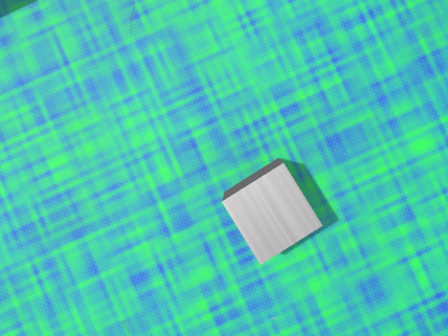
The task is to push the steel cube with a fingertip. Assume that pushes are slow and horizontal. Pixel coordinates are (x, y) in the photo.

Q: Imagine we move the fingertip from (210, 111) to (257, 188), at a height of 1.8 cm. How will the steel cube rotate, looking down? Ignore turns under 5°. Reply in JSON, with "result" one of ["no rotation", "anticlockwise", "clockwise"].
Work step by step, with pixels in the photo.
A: In the photo, it goes mostly down.
The center of mass is at (270, 207). Projected to the push's height, it's at (271, 211).
The push's line passes through the center of mass.
Pushing down, through the center of mass, slides it with almost no turn.
Answer: {"result": "no rotation"}
